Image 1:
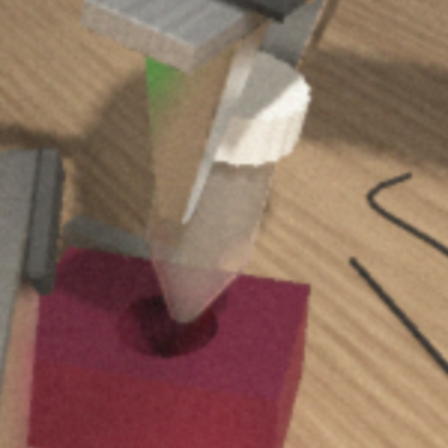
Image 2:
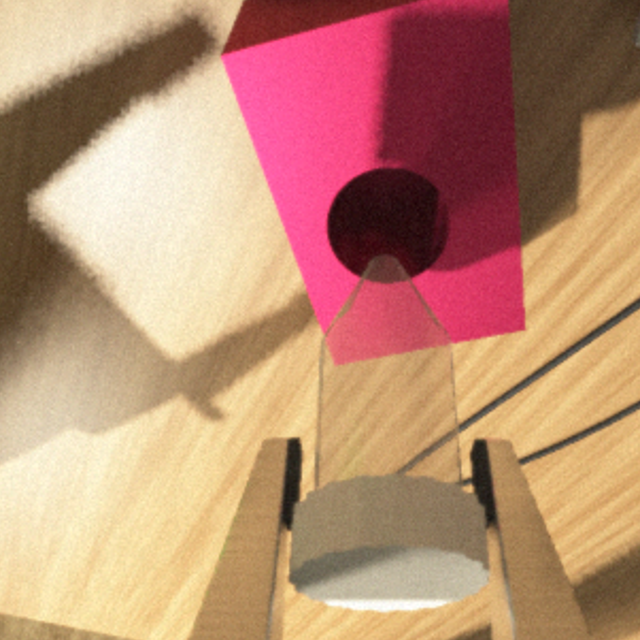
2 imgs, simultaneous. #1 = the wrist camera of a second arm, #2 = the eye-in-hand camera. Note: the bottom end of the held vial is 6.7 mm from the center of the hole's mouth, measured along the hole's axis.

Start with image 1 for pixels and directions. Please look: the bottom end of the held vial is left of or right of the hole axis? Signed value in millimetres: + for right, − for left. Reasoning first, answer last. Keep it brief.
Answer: Tip at [182, 313], hole at [167, 324]
Gap along the axis ≈ 6.7 mm
Pushed straight in, it lands at [182, 332]
Its miss has a component of 15.1 px right
Scale that way ≈ 3.46 px/mm
Offset = 15.1 / 3.46 = 4.4 mm
So: 4.4

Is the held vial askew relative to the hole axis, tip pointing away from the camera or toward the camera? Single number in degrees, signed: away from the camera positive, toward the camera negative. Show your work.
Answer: If it were straight, the held vial would be seen about 52° from end-on
It's seen about 47° from end-on
Its back end leans 52 - 47 = 5° toward the camera, so its tip points away from the camera
So: 5

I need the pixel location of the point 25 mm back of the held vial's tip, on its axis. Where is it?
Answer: [198, 246]

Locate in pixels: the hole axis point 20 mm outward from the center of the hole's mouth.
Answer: [167, 268]

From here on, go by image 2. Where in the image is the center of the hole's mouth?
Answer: [388, 229]

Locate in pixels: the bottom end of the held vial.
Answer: [384, 266]

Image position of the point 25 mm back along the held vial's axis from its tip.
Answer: [385, 349]

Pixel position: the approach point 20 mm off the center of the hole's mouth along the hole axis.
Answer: [390, 278]

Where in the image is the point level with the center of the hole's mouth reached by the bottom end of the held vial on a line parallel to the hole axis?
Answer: [384, 250]
